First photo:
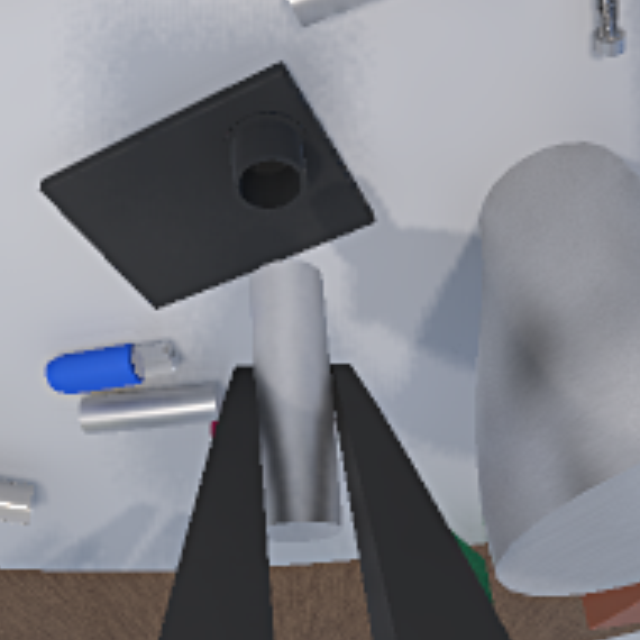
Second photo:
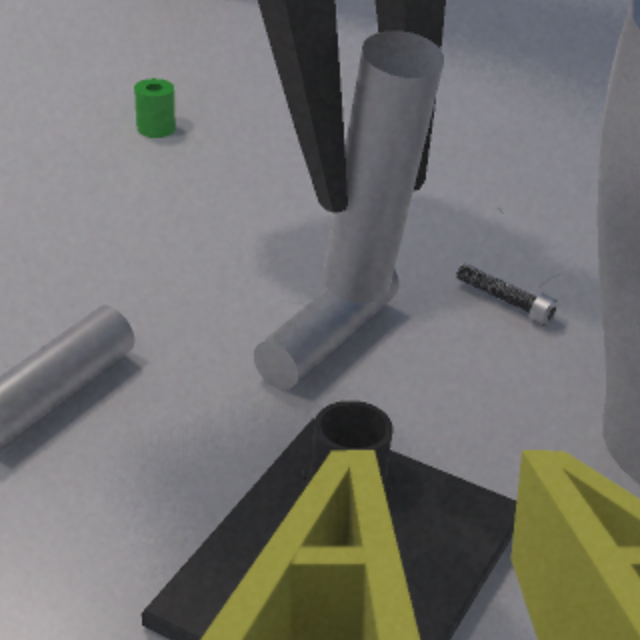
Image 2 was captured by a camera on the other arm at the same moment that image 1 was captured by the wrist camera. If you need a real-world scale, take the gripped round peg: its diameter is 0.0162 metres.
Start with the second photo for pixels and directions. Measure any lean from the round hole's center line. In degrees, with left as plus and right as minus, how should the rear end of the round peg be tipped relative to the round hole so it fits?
+5°
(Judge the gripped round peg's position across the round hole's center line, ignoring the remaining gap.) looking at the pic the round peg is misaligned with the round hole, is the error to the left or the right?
to the left
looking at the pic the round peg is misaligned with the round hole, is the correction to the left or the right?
to the right
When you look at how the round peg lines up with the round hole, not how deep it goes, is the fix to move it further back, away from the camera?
No
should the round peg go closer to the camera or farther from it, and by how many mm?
closer to the camera, 5.9 mm
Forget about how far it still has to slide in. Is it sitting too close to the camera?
No
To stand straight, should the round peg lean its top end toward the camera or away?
away
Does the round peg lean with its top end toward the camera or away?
toward
